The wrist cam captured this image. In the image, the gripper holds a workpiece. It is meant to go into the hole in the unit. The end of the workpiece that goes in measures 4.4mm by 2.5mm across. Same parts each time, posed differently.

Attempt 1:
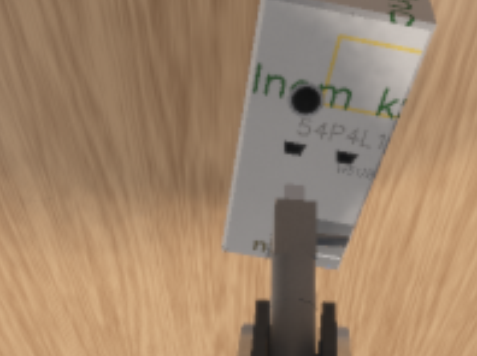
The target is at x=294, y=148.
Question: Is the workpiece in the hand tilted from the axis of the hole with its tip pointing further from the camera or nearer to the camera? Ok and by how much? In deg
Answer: 11° nearer
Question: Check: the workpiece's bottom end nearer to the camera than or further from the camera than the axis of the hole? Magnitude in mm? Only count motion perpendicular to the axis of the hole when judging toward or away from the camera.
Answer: 3.3 mm nearer
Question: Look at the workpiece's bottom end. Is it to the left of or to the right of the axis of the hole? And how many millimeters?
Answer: 0.4 mm right
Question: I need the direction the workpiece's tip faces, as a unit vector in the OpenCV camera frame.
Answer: [0.04, -0.89, 0.46]

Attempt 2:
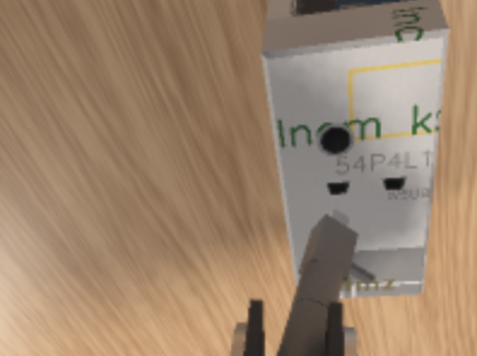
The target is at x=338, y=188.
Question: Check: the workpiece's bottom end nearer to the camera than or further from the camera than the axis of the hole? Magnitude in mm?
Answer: 0.1 mm further
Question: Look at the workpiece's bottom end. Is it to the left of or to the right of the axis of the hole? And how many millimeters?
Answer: 0.0 mm
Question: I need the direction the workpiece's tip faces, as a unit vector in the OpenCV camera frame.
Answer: [0.27, -0.75, 0.60]

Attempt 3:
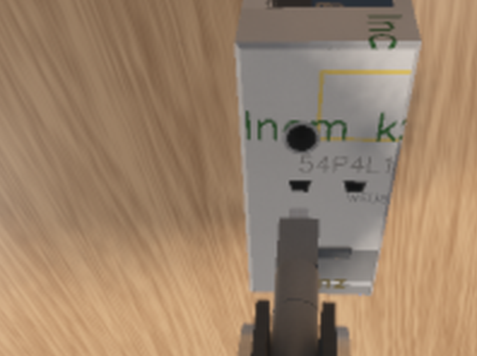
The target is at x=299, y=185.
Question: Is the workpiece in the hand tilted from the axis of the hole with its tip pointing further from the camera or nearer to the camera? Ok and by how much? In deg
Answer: 0°
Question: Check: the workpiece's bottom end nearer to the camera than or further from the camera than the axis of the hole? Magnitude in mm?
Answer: 0.0 mm
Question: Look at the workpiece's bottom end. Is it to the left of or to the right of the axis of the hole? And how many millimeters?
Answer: 0.0 mm
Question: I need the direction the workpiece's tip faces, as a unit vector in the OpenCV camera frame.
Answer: [0.07, -0.78, 0.62]

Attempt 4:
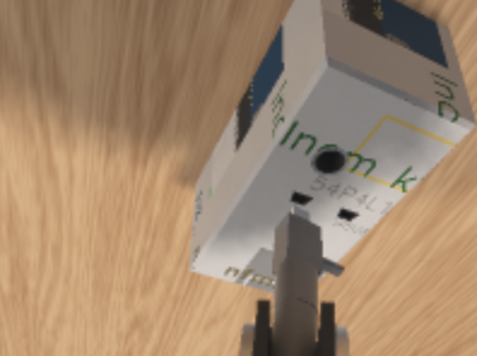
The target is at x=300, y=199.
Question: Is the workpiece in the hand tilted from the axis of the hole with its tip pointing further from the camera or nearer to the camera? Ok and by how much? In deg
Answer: 8° further
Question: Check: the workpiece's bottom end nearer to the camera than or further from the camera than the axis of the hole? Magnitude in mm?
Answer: 1.2 mm nearer
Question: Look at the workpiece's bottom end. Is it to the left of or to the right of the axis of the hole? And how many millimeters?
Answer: 0.5 mm left
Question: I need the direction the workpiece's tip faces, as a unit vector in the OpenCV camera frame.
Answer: [0.07, -0.78, 0.62]

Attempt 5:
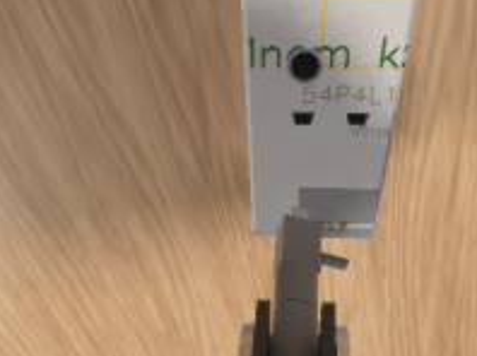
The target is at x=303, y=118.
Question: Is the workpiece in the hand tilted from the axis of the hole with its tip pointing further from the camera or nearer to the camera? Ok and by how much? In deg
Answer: 0°
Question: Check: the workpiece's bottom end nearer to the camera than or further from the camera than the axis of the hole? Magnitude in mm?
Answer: 9.2 mm further
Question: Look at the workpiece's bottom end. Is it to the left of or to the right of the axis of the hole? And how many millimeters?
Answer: 0.2 mm left
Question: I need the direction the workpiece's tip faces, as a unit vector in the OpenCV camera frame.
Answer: [0.07, -0.78, 0.62]

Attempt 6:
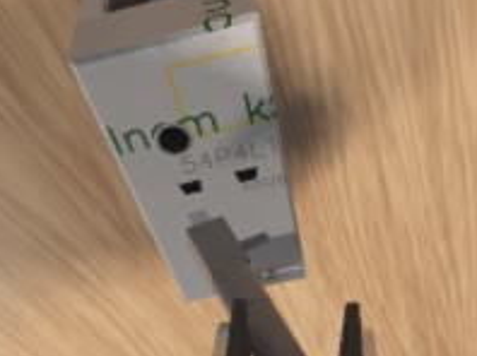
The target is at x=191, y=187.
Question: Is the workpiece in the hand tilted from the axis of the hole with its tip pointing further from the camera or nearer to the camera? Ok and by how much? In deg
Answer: 1° nearer
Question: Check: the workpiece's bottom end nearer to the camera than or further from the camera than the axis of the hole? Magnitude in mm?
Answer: 1.9 mm further
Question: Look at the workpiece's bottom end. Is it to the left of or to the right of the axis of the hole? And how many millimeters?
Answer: 0.6 mm right
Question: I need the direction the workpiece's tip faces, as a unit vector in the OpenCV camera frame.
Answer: [-0.43, -0.73, 0.53]

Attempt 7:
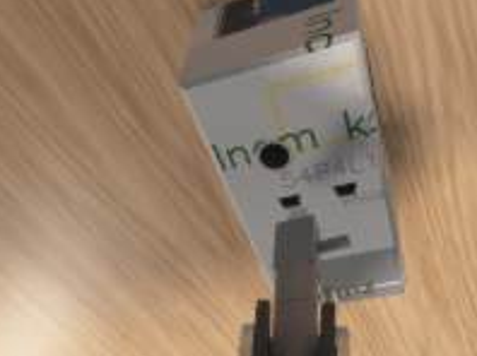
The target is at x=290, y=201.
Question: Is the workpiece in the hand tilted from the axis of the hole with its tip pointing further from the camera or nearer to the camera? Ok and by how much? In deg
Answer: 0°
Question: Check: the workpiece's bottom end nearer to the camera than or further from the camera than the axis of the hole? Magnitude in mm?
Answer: 0.5 mm nearer
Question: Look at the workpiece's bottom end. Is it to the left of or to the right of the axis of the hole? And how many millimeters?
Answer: 2.0 mm right
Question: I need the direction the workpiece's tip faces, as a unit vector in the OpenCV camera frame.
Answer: [0.07, -0.78, 0.62]

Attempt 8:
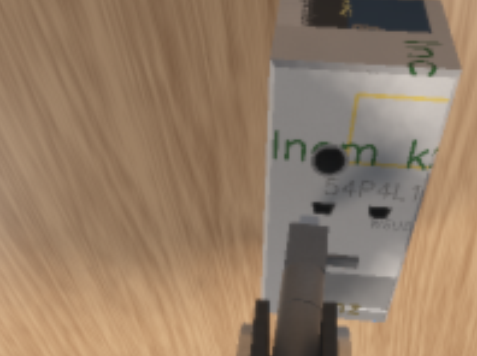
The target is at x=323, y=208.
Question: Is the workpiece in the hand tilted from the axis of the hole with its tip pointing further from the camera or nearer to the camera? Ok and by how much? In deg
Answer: 2° further
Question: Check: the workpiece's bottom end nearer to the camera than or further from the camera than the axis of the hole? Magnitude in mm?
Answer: 0.9 mm further
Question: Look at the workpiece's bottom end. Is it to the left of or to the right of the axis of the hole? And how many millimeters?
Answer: 3.1 mm left
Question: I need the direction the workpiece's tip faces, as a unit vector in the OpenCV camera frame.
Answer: [0.13, -0.74, 0.66]
